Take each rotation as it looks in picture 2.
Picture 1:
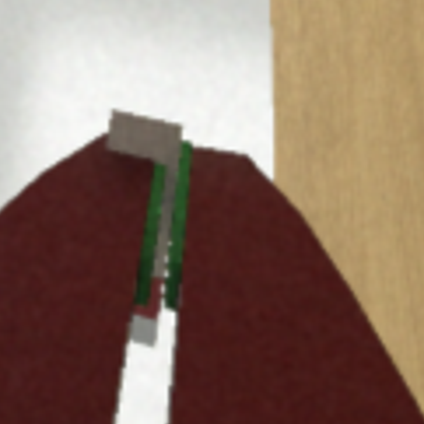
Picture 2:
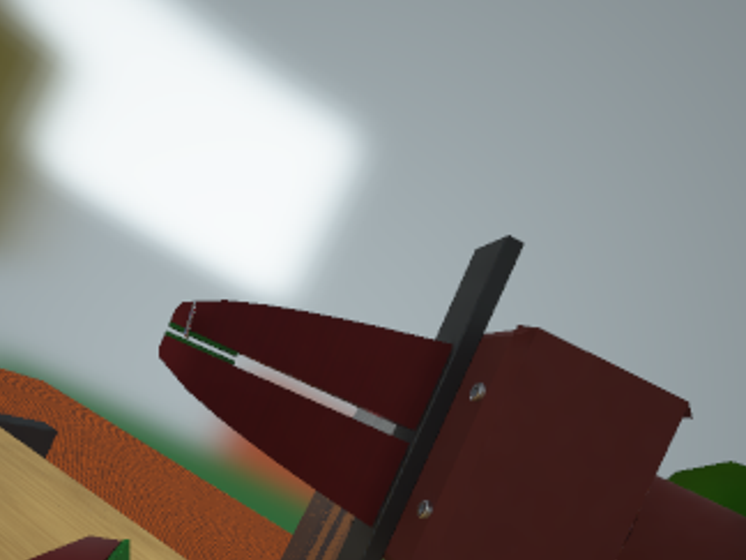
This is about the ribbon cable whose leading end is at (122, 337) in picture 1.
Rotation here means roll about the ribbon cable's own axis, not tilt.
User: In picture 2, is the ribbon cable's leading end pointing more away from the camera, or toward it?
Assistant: toward
